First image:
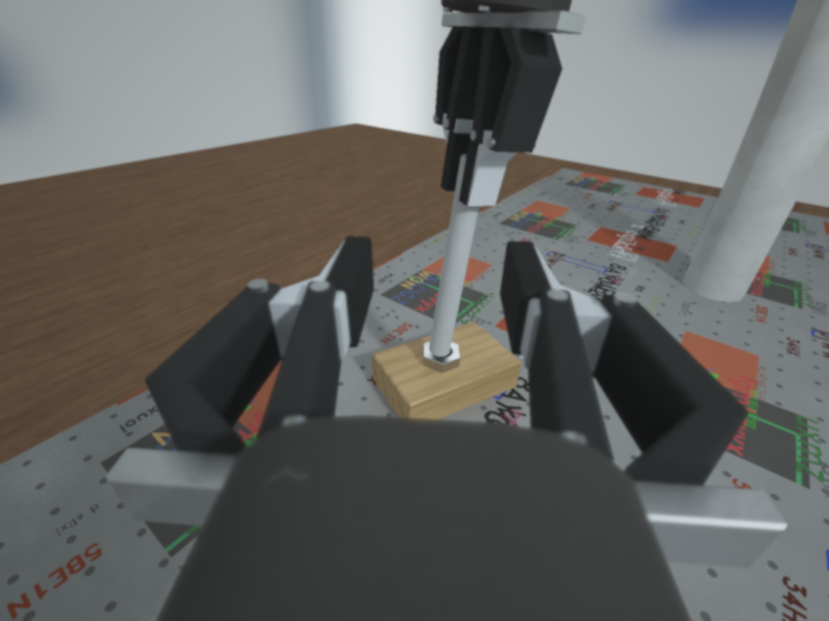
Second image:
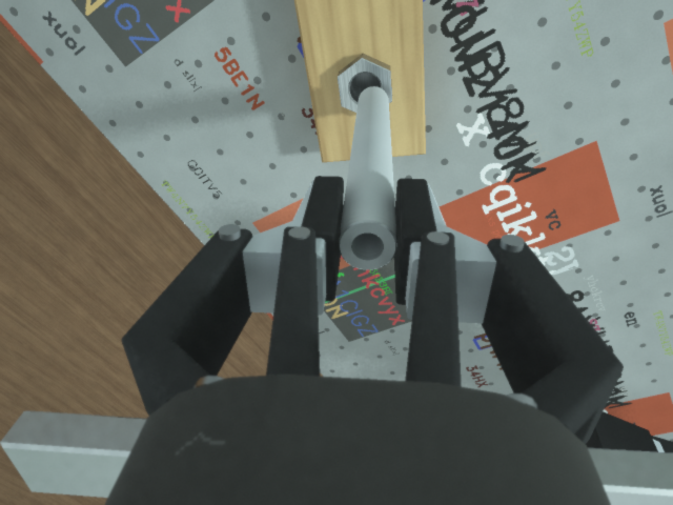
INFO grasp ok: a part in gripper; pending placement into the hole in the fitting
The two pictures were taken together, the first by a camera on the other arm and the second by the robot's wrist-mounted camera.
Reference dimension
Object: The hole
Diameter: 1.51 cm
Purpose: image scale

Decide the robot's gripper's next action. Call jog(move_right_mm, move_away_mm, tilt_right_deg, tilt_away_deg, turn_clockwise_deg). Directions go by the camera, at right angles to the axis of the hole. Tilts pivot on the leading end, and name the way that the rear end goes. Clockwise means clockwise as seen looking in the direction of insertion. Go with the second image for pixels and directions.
jog(-4.7, -3.9, -1, 5, 0)
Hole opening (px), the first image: [441, 350]
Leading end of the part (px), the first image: [439, 349]
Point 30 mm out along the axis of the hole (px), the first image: [444, 315]
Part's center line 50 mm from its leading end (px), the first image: [450, 287]
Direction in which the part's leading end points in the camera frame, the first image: [-0.10, 0.84, 0.53]
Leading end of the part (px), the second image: [373, 102]
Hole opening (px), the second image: [365, 89]
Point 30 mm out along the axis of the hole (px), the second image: [361, 112]
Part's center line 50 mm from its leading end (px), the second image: [371, 137]
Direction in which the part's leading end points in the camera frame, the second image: [0.08, -0.55, 0.83]
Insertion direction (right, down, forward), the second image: [0.10, -0.61, 0.79]
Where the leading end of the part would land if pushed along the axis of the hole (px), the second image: [373, 98]
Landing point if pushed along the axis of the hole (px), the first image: [438, 355]
